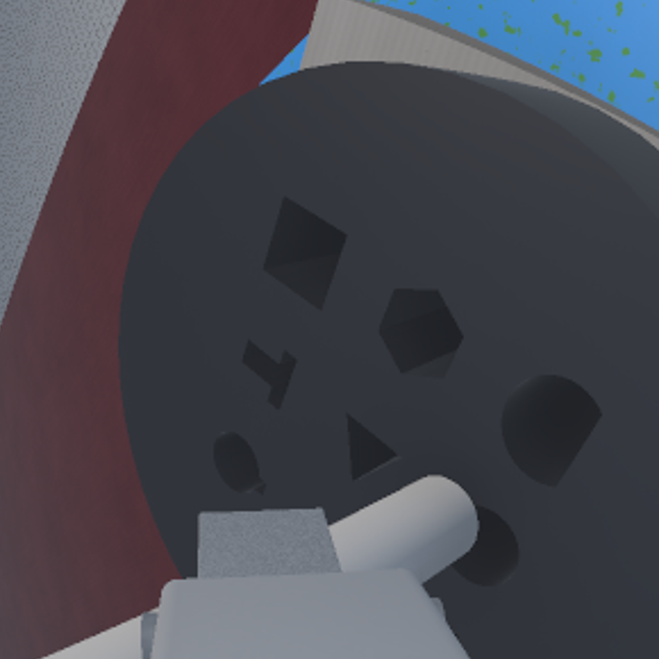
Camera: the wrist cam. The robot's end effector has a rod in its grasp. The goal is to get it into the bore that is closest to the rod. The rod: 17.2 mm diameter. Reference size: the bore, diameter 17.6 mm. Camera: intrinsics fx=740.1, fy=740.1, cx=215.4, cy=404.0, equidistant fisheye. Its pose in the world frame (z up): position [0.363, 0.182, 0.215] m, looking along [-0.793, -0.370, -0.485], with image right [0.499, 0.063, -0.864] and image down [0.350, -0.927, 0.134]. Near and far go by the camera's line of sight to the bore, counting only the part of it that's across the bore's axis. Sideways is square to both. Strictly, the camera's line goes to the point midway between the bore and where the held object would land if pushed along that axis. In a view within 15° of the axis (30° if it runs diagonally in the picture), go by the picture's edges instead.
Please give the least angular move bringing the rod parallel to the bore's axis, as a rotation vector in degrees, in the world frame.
[3, 2, 0]
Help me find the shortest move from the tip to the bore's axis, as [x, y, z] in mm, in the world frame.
[8.2, -3.9, -2.2]
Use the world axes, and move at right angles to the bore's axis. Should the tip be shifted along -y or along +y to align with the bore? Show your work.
Move down in the image ≈ 9.3 mm, along [0.81, -0.54, -0.22]
Move farther from the camera ≈ -1.3 mm, along [-0.55, -0.84, 0.06]
y: 9.3 × -0.54 + -1.3 × -0.84 = -3.9 mm
Answer: -y
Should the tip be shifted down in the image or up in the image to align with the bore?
down
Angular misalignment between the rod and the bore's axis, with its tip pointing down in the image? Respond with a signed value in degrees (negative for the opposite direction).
3
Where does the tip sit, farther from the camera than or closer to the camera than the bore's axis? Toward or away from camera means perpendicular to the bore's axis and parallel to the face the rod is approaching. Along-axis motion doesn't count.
farther
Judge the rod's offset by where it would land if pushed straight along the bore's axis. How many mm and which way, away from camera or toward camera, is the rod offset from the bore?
1.3 mm away from the camera.
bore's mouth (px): (479,546)
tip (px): (440,517)
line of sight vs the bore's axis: 39 degrees
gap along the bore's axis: 2.4 mm
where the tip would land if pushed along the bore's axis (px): (447,513)
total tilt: 3 degrees
